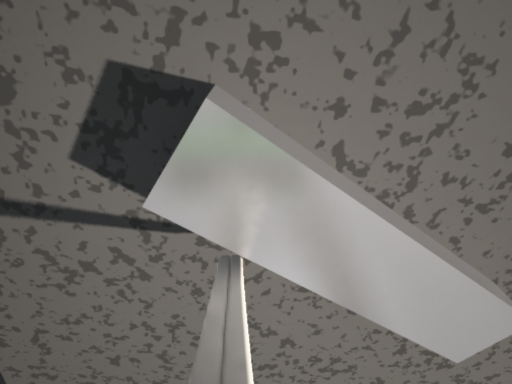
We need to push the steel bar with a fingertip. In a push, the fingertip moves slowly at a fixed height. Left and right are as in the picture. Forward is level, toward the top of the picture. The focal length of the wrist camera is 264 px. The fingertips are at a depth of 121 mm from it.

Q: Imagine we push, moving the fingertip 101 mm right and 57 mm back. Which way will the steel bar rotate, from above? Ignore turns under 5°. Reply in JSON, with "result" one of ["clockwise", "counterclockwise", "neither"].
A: {"result": "neither"}

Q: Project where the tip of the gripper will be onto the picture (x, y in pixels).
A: [411, 328]
